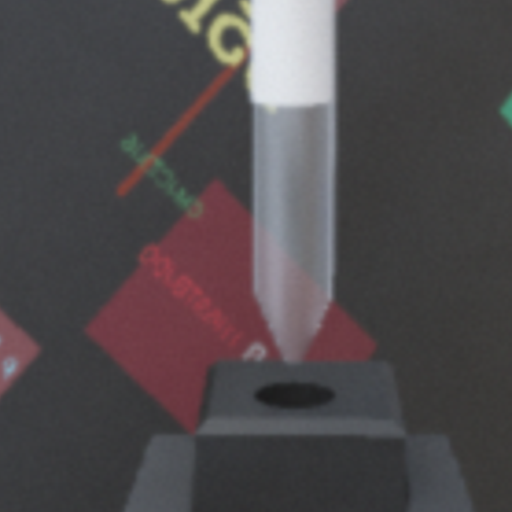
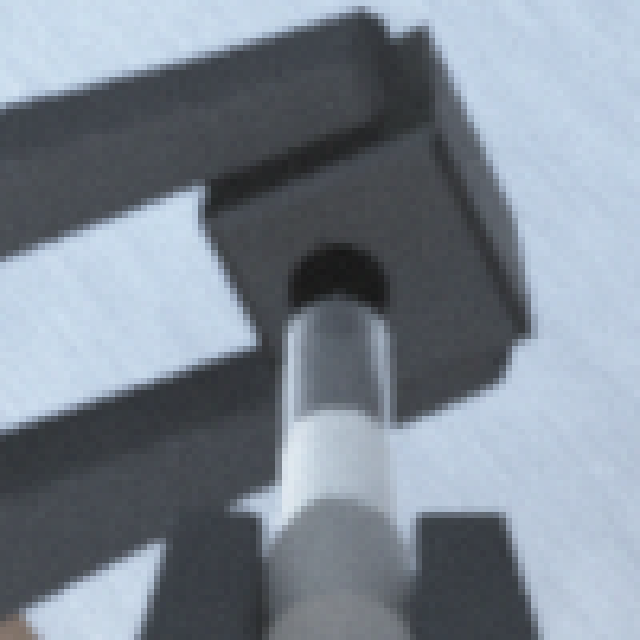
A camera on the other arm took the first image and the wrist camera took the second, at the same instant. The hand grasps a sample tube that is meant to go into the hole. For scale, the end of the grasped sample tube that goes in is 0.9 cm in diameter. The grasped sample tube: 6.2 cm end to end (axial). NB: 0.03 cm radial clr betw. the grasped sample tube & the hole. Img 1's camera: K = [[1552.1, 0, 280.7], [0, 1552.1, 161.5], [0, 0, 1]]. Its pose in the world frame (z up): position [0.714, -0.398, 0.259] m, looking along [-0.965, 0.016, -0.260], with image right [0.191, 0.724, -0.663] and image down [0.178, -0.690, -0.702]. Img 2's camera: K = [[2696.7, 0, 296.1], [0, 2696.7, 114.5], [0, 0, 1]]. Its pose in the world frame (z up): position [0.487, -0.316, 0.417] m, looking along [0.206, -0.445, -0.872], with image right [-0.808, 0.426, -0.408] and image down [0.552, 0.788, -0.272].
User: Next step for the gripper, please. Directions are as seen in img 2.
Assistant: It's lined up and straight, so slide it straight in.
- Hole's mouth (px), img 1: (294, 395)
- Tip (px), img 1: (293, 359)
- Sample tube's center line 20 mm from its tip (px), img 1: (293, 191)
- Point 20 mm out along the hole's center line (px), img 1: (294, 228)
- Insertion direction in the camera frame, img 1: [0.00, 0.98, 0.18]
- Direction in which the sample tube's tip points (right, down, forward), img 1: [0.00, 0.98, 0.18]
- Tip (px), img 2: (337, 309)
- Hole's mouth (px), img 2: (339, 291)
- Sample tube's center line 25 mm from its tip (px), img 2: (338, 428)
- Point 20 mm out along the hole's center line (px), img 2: (339, 382)
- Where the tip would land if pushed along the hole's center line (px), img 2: (337, 291)
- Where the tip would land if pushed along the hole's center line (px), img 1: (293, 395)
